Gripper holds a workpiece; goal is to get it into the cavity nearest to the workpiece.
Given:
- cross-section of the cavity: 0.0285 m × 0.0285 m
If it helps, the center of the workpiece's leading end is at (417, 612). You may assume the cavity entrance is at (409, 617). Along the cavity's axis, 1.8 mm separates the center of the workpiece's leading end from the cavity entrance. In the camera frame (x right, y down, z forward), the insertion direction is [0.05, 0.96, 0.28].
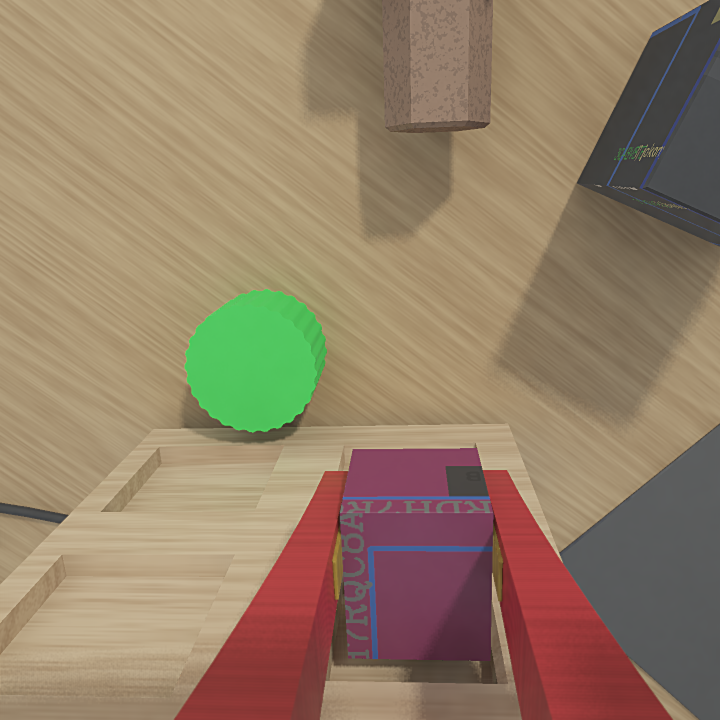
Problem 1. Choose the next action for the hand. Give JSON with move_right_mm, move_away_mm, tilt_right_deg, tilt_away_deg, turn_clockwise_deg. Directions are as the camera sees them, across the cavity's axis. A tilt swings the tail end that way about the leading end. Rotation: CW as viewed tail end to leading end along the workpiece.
{"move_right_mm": -1.5, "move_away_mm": 1.0, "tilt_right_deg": 0, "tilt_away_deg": 0, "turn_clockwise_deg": 0}

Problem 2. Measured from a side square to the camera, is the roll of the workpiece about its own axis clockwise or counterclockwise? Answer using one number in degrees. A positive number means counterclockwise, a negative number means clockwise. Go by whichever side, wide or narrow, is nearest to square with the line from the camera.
0
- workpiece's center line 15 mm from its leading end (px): (416, 541)
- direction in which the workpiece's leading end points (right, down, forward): [0.04, 0.96, 0.28]
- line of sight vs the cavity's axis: 51 degrees
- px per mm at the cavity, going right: 5.4
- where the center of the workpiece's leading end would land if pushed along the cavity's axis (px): (418, 620)
